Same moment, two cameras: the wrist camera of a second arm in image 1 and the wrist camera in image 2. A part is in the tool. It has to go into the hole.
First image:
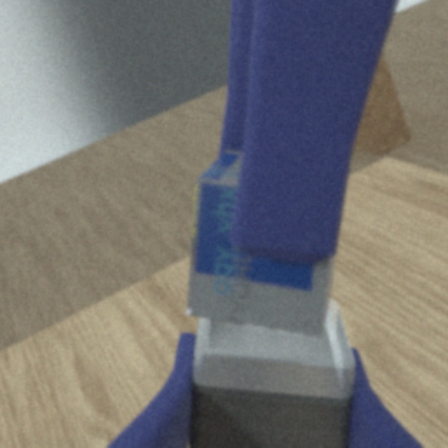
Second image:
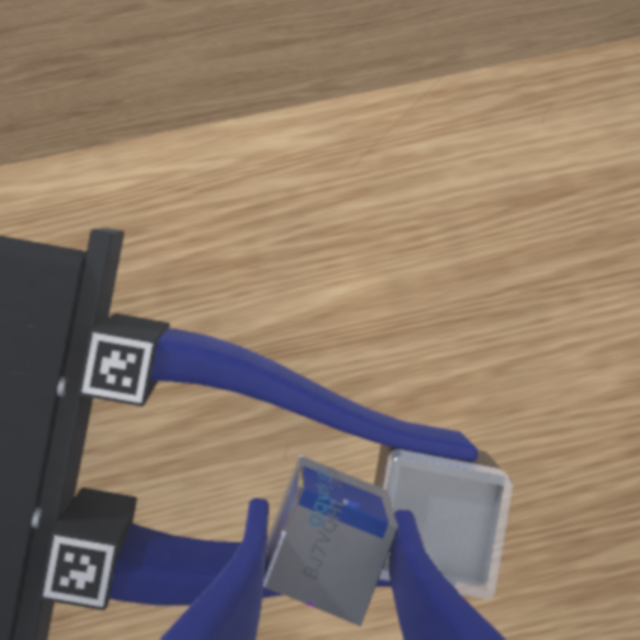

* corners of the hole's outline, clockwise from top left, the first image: [212, 291], [328, 301], [343, 360], [206, 347]
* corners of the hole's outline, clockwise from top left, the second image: [400, 465], [504, 485], [486, 591], [382, 570]
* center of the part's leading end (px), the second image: [326, 516]
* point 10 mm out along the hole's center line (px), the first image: [275, 277]

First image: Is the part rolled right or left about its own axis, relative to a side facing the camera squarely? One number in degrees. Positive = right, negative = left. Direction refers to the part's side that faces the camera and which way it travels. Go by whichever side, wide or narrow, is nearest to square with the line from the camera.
-8
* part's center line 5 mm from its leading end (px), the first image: [266, 271]
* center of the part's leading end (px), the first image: [264, 299]
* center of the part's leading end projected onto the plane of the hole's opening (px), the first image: [256, 404]

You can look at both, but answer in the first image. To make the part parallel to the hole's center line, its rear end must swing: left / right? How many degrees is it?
0 deg
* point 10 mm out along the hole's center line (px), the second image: [451, 544]
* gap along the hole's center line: 19 mm
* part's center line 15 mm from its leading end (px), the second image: [328, 542]
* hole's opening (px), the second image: [443, 528]

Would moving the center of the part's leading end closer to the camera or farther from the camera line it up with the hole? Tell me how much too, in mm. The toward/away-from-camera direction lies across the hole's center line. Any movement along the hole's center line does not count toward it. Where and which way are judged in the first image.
32 mm farther
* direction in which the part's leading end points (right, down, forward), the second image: [0.03, 0.04, 1.00]

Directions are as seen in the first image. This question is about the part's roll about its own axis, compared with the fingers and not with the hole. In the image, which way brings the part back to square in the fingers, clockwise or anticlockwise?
anticlockwise

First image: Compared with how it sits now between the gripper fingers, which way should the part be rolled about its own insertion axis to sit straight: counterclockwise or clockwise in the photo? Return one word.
counterclockwise
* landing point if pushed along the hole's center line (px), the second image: [323, 489]
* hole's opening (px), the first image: [272, 322]

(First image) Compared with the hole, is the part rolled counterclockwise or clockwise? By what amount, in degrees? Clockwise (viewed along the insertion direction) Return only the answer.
11 deg clockwise

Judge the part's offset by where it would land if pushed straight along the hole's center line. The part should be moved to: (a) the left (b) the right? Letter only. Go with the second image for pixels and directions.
b

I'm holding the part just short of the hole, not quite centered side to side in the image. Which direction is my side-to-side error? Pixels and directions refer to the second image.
Leftward.
